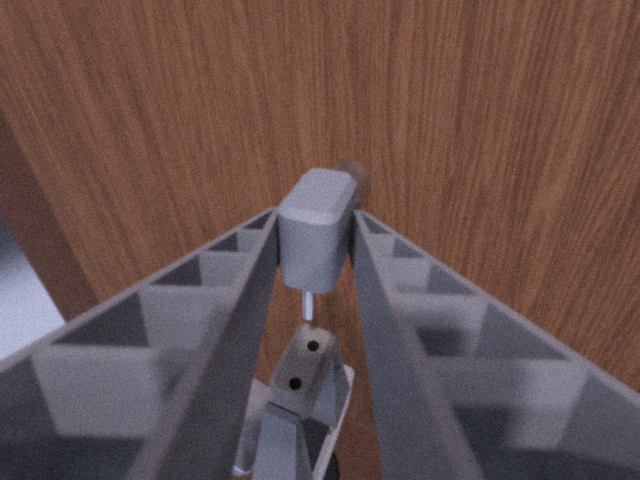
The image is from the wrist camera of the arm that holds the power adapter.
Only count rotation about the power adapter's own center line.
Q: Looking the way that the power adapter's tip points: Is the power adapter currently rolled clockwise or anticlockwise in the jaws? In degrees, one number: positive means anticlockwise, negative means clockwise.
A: -17
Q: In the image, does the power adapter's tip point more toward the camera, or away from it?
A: Away
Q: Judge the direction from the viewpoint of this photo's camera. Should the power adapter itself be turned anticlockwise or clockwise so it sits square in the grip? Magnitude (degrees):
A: Anticlockwise, 17°
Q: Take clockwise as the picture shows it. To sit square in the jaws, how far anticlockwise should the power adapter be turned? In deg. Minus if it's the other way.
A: 17
